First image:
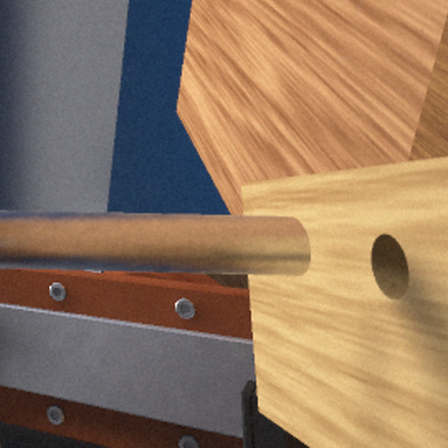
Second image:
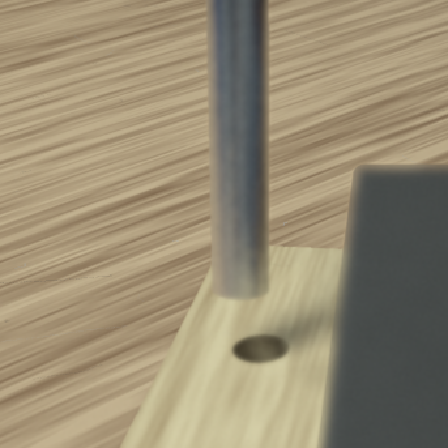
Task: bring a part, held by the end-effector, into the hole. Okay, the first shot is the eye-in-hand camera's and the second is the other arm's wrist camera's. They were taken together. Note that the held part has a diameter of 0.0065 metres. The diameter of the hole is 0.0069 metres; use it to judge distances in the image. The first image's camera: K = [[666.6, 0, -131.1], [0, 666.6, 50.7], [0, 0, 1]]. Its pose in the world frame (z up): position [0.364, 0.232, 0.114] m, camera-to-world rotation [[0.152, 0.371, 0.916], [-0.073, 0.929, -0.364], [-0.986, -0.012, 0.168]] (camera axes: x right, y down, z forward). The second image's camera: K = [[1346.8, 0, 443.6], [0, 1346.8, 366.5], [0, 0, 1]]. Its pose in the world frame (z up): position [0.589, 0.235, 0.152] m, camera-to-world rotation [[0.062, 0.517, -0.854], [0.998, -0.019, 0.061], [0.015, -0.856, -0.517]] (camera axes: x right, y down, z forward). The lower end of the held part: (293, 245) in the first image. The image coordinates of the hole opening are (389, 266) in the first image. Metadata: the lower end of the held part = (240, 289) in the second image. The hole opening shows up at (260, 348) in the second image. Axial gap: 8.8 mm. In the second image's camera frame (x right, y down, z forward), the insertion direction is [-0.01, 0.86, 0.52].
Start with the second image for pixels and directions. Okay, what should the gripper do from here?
Swing the part's back end 3° to the left and 6° nearer to the camera, pivoting on its tip. Move the part 1.9 mm to the right and 1.1 mm further from the camera. Then slide it straight in.
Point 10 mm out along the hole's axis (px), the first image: (288, 260)
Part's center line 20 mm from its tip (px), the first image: (114, 241)
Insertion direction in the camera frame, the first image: [0.99, 0.01, -0.17]
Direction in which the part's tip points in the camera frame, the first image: [1.00, 0.01, -0.05]
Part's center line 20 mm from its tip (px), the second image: (238, 119)
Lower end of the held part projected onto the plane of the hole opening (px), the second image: (245, 354)
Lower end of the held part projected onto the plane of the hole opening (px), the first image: (379, 250)
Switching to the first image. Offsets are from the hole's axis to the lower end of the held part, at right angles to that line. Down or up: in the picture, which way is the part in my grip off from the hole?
up
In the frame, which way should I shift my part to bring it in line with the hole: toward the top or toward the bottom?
bottom
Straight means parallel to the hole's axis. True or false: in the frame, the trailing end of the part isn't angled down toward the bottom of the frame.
False
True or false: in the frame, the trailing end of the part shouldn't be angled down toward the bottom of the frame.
True
